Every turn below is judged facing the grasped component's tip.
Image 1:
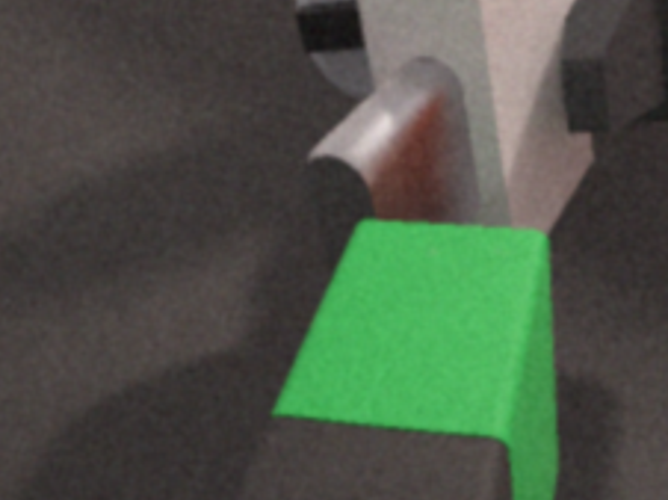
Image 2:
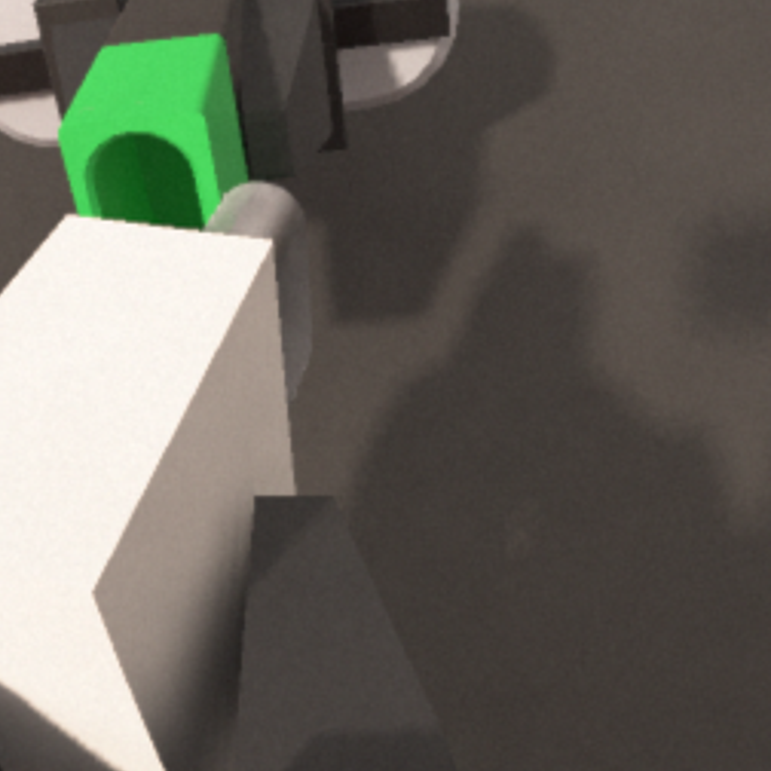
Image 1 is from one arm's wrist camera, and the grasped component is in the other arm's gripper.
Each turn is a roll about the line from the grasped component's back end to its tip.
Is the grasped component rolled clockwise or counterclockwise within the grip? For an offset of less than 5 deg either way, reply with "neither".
neither
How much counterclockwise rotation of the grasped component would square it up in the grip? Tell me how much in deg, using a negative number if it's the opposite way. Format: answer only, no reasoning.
+2.4
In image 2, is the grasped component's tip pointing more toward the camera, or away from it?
Away
